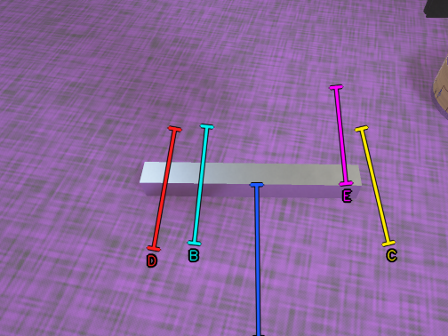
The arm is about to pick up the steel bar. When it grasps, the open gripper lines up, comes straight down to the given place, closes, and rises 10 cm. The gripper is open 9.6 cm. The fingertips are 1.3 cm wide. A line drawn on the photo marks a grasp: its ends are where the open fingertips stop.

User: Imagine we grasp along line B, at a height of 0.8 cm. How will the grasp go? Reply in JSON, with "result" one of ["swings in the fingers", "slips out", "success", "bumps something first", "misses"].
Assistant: {"result": "success"}
